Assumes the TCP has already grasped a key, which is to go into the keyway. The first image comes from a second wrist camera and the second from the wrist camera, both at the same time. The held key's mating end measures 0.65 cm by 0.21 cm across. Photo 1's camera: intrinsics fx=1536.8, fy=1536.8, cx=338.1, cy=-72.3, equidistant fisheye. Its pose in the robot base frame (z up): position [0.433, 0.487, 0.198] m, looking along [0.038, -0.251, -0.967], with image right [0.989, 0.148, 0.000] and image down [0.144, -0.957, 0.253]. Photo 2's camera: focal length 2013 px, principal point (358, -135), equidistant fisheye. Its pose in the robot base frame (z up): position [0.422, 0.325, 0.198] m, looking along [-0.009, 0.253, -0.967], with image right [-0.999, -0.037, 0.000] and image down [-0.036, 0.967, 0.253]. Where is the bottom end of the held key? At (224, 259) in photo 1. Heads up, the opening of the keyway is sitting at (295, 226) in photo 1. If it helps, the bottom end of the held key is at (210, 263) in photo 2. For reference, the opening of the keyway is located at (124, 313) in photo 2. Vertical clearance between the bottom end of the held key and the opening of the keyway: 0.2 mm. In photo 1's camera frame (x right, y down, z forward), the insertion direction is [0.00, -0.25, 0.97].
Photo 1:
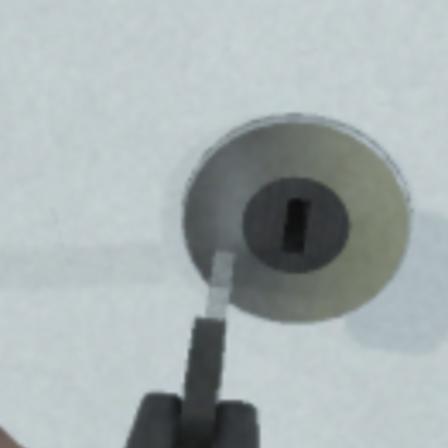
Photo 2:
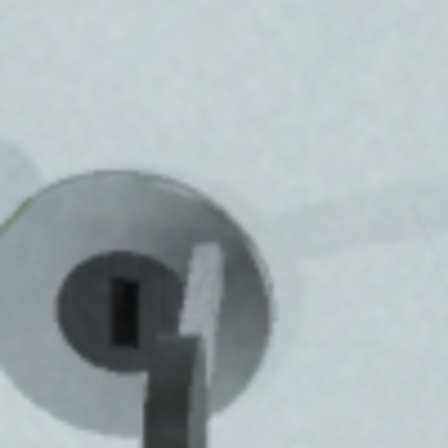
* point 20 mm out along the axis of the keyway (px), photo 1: (291, 309)
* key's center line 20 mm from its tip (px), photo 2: (193, 372)
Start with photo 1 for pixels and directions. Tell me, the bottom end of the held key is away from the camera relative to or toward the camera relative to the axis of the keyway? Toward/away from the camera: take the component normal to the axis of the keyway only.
away
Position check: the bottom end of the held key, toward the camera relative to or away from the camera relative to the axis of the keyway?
away
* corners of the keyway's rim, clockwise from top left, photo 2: (109, 277), (139, 279), (139, 348), (110, 346)
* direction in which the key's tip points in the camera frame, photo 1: [0.00, -0.25, 0.97]
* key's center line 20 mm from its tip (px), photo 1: (211, 344)
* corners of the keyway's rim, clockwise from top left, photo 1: (288, 197), (311, 200), (302, 254), (280, 251)
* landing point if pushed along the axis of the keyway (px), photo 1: (224, 258)
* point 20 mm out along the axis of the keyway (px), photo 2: (98, 425)
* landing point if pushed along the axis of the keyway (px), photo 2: (210, 262)
